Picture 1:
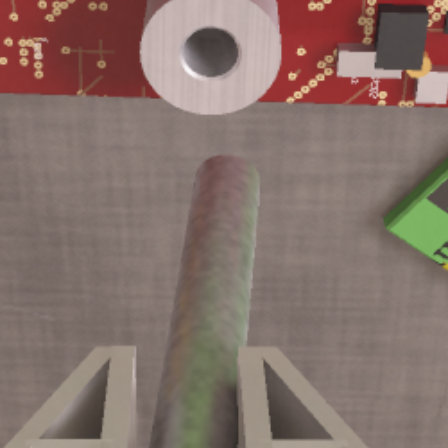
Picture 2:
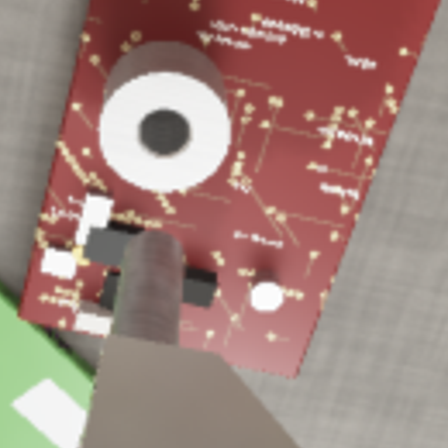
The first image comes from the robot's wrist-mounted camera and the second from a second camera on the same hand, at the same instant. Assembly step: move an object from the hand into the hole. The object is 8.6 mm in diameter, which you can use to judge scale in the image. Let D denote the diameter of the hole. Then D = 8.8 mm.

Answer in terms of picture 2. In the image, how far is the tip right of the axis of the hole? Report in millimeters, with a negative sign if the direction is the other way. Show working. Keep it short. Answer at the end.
Tip at [154, 257], hole at [164, 133]
Gap along the axis ≈ 34.5 mm
Pushed straight in, it lands at [157, 146]
Its miss has a component of 7.0 px left
Scale that way ≈ 5.84 px/mm
Offset = 7.0 / 5.84 = 1.2 mm
Answer: -1.2
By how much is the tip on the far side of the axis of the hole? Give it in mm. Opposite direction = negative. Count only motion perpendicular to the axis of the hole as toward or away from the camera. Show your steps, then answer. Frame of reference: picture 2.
Picture 2: tip at [154, 257], hole at [164, 133]
Picture 1: tip at [227, 181], hole at [210, 54]
Let g be the gap along the axis, d the offset away from picture 2's camera, and s the offset to the right in picture 2
s ≈ -1.2 mm
In picture 2 it looks 17.5 mm out along the axis: 0.44 g + 0.9 d + 0.01 s = 17.5
In picture 1 it looks 16.4 mm out along the axis: 0.46 g - 0.2 d - 0.86 s = 16.4
Solving: g = 34.5 mm, d = 2.6 mm
Answer: +2.6
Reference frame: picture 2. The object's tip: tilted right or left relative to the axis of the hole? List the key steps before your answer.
Tip at [154, 257]
20 mm back along its center line: [144, 334]
If it were straight, that would be at [152, 346]
The difference has a component of 8.2 px left
At about 8.13 px/mm, that's 8.2 / 8.13 = 1.0 mm
Its rear end leans asin(1.0 / 20) = 3° that way, so its tip points right
Answer: Right
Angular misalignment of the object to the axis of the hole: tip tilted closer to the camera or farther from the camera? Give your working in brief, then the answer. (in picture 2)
If it were straight, the object would be seen about 33° from end-on
It's seen about 28° from end-on
Its rear end leans 33 - 28 = 5° closer to the camera, so its tip points farther from the camera
Answer: Farther
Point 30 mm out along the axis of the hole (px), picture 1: [207, 157]
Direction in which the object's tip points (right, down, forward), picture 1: [0.12, -0.53, 0.84]
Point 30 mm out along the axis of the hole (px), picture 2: [163, 225]
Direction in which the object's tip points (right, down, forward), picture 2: [0.08, -0.33, 0.94]
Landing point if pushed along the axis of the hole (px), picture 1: [227, 58]
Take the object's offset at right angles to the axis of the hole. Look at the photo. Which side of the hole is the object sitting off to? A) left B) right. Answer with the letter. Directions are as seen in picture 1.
B
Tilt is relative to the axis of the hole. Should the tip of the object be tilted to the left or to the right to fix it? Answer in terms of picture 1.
The tip should be tilted to the left.
